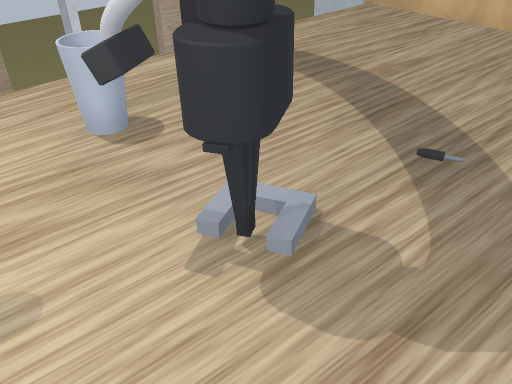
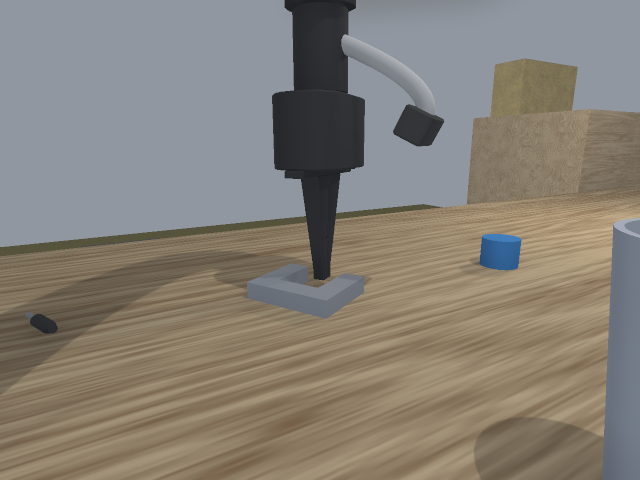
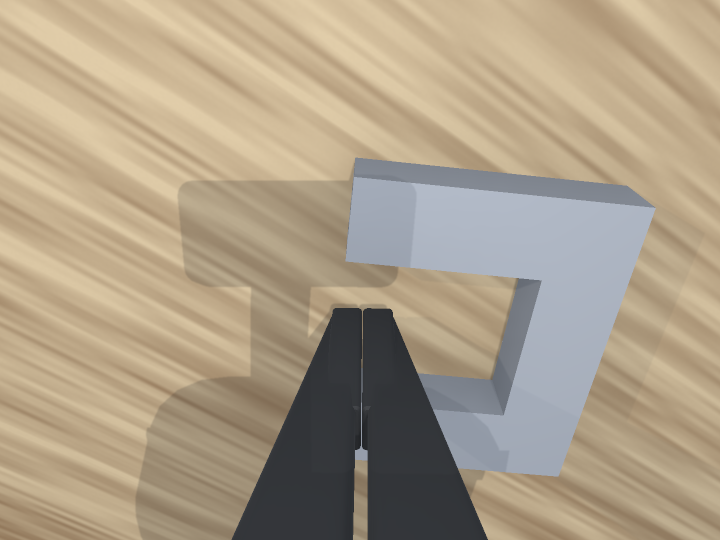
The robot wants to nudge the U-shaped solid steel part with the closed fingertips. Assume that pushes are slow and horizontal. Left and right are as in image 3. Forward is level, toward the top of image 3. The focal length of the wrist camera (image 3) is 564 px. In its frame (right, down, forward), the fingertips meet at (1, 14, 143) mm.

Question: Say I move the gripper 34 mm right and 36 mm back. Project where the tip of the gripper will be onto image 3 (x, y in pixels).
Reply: (483, 435)

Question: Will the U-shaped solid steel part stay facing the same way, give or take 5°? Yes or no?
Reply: No

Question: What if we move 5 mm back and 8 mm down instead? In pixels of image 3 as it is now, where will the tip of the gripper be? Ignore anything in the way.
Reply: (362, 327)

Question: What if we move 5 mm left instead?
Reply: (342, 326)
